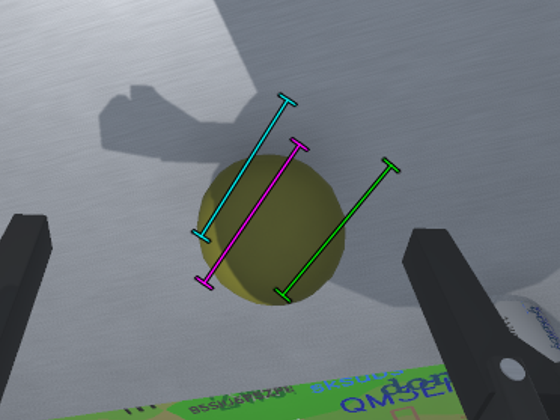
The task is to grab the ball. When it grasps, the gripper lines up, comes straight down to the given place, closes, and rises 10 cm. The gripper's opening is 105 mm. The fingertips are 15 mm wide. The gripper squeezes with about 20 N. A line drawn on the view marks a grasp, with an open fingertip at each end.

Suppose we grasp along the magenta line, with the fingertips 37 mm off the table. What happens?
It's held firmly, and lifts cleanly.
